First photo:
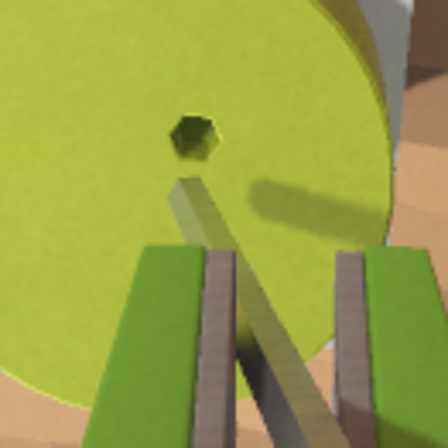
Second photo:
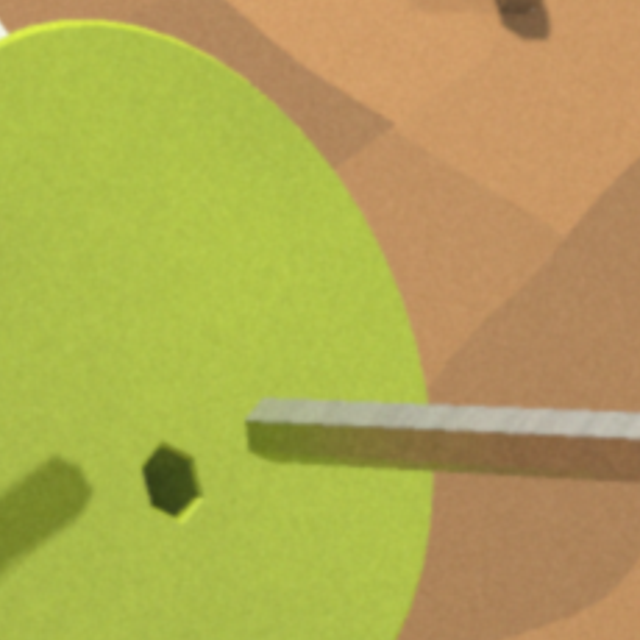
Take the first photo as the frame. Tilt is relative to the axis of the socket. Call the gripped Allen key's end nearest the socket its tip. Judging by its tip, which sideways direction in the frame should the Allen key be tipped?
Right
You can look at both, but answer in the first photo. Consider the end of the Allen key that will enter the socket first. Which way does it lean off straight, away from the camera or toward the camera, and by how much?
Away from the camera, 13°
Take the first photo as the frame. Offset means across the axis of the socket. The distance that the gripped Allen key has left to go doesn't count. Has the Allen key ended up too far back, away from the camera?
Yes
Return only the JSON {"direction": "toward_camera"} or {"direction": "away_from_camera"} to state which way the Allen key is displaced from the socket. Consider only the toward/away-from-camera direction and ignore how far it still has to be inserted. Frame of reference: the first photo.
{"direction": "away_from_camera"}
